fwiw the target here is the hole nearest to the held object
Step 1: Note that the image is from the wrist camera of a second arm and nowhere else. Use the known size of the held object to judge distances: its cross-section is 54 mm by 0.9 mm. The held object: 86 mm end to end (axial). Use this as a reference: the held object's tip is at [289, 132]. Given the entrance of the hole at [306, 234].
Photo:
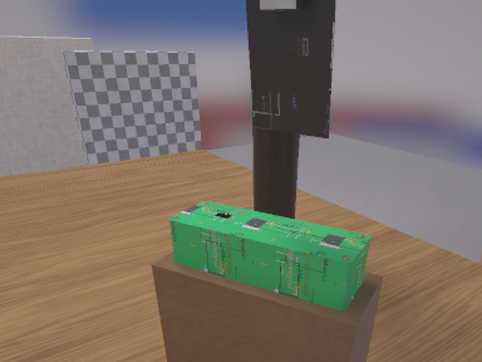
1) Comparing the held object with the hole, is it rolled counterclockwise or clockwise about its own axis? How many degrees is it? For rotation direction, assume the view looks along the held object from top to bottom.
4° clockwise

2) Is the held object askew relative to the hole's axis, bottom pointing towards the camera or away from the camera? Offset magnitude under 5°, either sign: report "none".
Away

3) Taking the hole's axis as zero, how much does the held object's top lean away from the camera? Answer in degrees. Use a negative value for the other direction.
-7

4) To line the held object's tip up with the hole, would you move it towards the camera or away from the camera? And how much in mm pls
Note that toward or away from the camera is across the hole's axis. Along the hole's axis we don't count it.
6.7 mm towards

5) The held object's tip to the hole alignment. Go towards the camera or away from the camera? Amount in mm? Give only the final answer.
6.7 mm towards

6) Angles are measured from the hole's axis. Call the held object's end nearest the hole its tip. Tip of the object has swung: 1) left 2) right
2

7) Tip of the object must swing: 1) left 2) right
1

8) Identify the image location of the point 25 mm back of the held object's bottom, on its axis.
[289, 89]

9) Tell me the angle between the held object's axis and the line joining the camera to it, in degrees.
72

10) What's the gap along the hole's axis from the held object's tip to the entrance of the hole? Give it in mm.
66.6 mm

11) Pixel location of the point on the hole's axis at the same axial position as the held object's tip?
[313, 135]

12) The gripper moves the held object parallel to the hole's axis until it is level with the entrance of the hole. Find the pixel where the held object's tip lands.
[285, 229]

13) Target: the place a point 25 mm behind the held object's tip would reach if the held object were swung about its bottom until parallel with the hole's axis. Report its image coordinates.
[291, 89]
